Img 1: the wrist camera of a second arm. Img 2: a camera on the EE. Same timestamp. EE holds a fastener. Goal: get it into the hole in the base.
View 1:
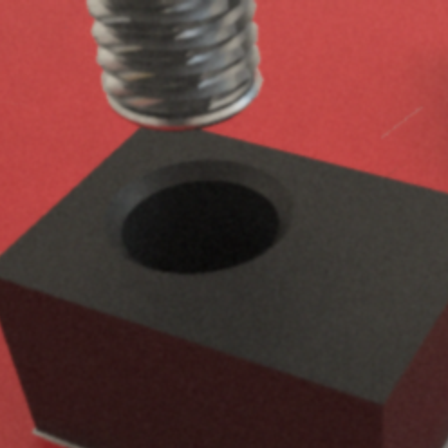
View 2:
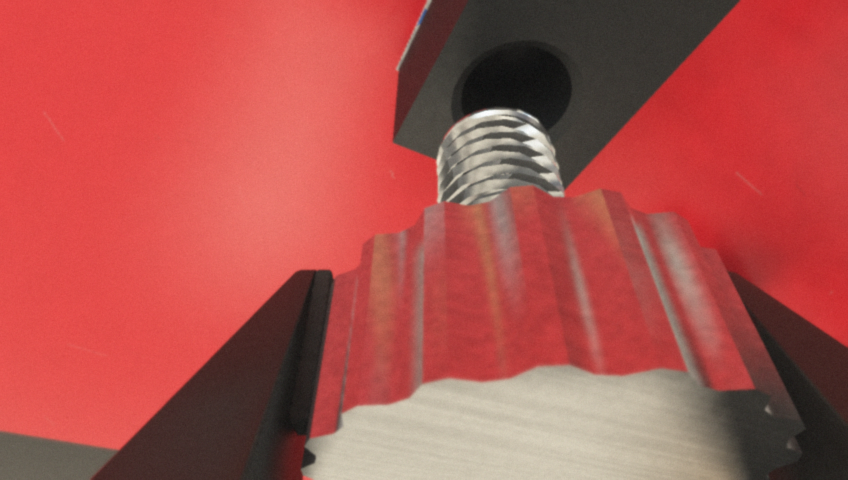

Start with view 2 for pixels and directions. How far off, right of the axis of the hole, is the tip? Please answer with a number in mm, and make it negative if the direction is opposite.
-5.5
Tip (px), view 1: (184, 92)
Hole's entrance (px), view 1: (198, 213)
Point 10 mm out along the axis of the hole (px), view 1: (189, 147)
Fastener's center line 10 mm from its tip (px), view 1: (173, 14)
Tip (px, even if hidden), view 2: (494, 153)
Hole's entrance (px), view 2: (517, 104)
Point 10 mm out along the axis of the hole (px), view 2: (523, 135)
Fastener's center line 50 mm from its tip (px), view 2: (533, 446)
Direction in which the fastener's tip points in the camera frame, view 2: [0.01, -0.74, 0.67]
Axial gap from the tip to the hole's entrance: 14.4 mm
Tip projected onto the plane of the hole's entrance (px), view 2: (487, 106)
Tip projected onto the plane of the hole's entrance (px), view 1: (197, 189)
